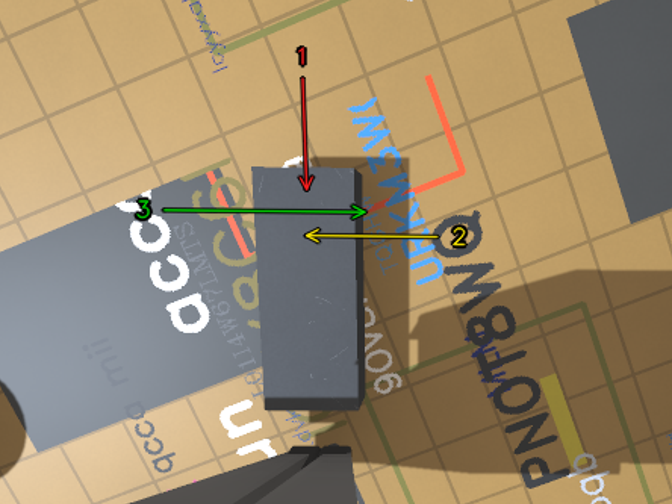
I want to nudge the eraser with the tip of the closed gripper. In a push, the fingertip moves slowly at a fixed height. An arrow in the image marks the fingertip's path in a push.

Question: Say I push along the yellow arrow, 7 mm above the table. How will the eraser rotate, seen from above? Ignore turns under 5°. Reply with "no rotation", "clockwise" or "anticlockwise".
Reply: anticlockwise
